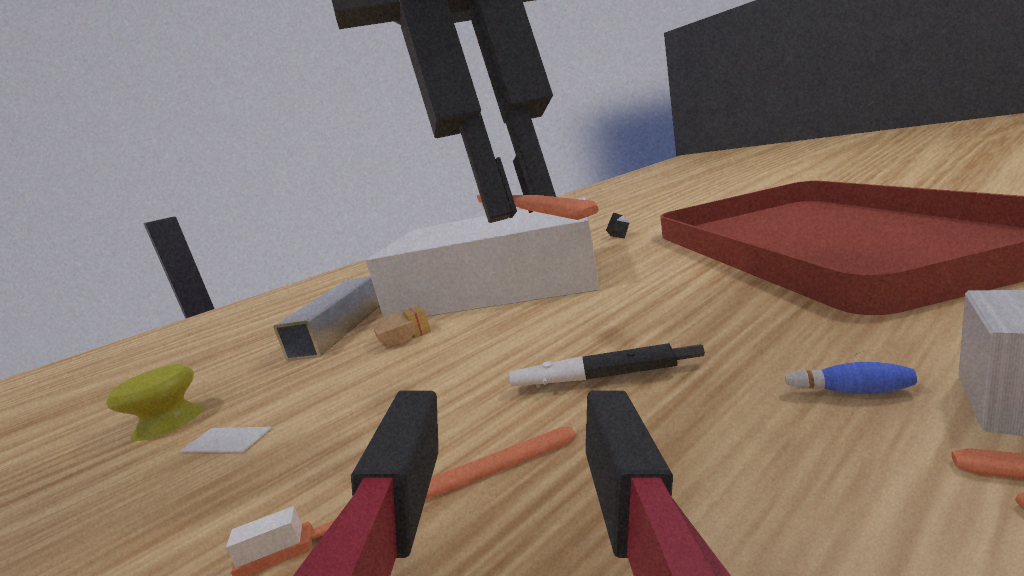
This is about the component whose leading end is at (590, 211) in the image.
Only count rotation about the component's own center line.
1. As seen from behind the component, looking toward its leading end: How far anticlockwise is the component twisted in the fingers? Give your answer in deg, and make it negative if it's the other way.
-6
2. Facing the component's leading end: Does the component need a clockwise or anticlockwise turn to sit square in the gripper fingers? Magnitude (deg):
clockwise, 6°
